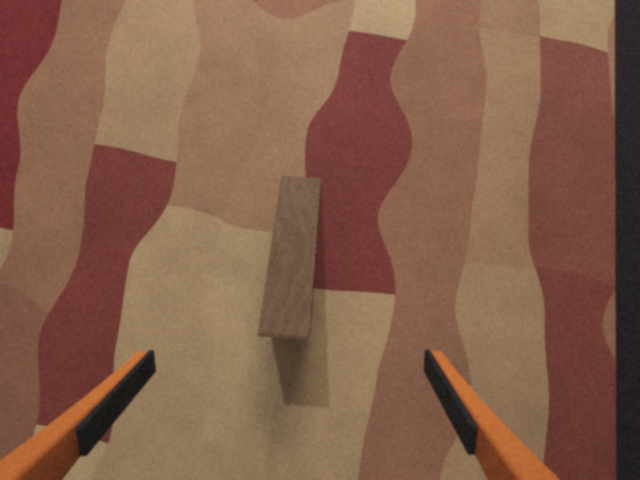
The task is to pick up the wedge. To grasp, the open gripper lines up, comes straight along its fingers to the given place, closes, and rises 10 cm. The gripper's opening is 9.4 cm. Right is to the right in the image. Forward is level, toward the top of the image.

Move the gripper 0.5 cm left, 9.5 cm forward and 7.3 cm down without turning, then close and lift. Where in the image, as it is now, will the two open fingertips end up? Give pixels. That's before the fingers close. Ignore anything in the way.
(216, 172) and (370, 172)

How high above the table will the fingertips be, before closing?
3.3 cm

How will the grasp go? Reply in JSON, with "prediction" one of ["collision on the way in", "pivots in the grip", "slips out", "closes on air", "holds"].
{"prediction": "closes on air"}
